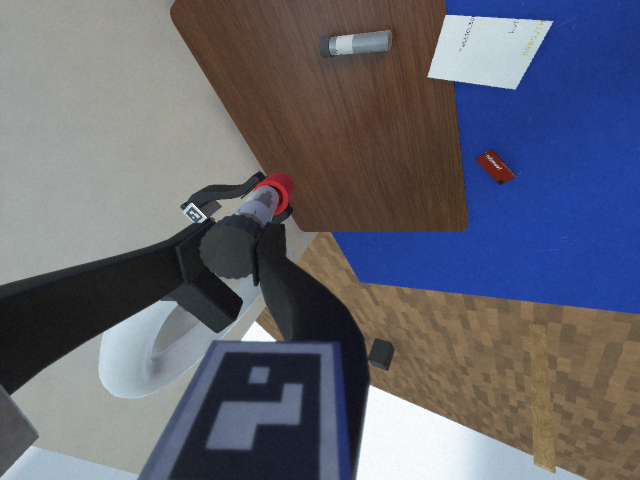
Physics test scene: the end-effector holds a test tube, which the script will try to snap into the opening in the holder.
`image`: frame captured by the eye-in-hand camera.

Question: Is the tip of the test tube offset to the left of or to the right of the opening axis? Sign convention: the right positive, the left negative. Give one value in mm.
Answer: 1
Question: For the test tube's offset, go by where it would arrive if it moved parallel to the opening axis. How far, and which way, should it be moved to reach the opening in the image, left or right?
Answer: 1 mm left
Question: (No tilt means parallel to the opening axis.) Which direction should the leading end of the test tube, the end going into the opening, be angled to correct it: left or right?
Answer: right
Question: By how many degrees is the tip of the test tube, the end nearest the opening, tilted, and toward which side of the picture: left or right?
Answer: 4° to the left
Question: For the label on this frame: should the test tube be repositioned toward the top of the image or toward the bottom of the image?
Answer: Bottom
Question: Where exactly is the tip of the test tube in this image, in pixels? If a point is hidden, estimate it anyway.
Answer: (266, 198)
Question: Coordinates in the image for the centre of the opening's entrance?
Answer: (270, 198)
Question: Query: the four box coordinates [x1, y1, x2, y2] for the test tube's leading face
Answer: [254, 186, 277, 209]
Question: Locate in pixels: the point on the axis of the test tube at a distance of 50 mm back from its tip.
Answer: (250, 223)
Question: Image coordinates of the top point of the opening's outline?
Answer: (269, 186)
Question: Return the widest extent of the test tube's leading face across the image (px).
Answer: 24 px
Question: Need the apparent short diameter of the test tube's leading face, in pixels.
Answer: 22 px
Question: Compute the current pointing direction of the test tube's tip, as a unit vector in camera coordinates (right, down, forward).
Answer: [-0.06, -0.40, 0.91]
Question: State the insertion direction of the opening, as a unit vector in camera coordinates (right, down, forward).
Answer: [0.01, -0.40, 0.92]
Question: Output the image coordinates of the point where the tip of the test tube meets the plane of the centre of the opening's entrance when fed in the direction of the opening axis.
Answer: (271, 192)
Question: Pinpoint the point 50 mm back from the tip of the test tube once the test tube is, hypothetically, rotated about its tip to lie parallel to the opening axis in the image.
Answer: (242, 223)
